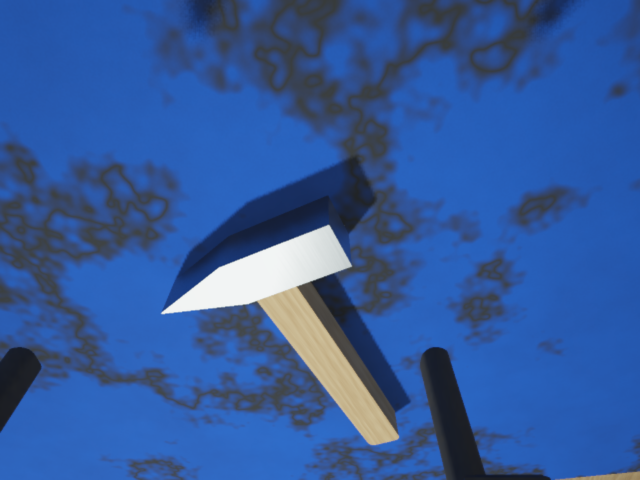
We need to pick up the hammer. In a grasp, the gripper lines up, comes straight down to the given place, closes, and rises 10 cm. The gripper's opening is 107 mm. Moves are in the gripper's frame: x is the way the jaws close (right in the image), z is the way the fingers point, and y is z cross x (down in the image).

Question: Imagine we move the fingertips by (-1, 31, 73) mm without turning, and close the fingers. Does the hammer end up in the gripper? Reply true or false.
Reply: true

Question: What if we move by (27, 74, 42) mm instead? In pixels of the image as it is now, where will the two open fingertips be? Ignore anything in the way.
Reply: (209, 384) and (437, 384)

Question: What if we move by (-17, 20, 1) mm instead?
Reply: (12, 395) and (354, 395)

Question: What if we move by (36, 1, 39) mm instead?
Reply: (199, 269) and (497, 269)

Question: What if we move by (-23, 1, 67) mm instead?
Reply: (72, 226) and (332, 226)
